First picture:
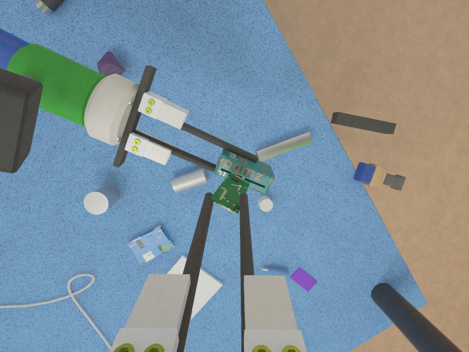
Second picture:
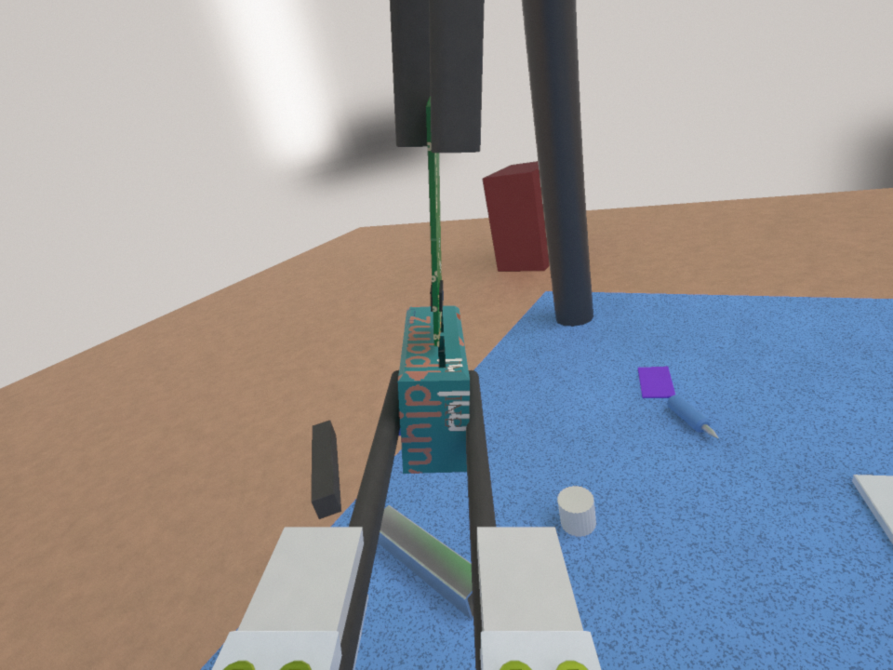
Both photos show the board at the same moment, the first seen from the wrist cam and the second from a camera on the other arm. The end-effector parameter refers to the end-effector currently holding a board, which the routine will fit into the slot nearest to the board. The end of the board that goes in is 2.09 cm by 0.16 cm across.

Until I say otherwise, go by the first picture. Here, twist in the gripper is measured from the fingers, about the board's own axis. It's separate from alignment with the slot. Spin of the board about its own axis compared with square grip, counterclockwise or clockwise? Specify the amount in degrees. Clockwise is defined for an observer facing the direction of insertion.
Clockwise, 27 degrees
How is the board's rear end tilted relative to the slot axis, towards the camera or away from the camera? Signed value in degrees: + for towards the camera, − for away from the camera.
5
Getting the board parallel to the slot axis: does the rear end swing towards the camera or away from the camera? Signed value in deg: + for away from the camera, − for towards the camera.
5
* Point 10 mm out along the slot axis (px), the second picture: [441, 321]
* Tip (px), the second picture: [438, 327]
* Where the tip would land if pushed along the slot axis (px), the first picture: [240, 175]
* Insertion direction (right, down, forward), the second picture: [0.00, 0.91, 0.42]
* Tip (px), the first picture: [240, 177]
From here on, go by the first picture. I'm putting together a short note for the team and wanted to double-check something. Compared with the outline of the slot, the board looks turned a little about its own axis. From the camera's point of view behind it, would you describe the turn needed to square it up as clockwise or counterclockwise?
Counterclockwise
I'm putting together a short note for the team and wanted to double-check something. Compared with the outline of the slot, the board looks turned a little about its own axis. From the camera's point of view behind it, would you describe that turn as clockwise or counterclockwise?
Clockwise
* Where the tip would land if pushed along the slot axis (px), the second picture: [438, 339]
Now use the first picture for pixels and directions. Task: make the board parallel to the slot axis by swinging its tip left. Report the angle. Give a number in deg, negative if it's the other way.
10
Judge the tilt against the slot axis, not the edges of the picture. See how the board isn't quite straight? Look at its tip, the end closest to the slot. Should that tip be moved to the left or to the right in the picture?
Left
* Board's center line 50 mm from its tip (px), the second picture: [434, 171]
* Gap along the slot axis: 4 mm
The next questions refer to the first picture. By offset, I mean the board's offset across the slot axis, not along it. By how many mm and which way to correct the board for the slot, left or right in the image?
8 mm left
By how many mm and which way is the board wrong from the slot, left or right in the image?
8 mm right
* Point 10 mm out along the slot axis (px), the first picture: [231, 177]
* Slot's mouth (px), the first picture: [231, 173]
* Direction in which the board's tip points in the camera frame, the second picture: [0.00, 0.81, 0.59]
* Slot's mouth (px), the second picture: [441, 350]
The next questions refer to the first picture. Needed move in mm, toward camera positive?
2 mm
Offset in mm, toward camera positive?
-2 mm
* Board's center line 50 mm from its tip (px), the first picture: [229, 197]
